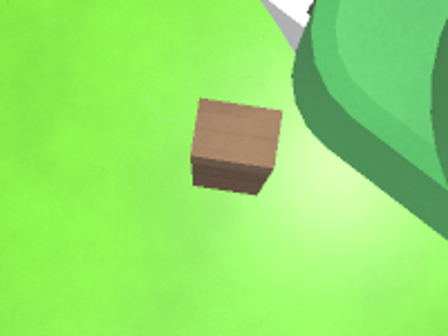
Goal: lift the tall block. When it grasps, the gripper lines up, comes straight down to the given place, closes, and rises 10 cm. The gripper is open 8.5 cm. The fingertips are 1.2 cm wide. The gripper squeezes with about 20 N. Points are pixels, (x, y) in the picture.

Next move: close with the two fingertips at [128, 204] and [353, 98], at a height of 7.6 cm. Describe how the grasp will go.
It's held firmly, and lifts cleanly.
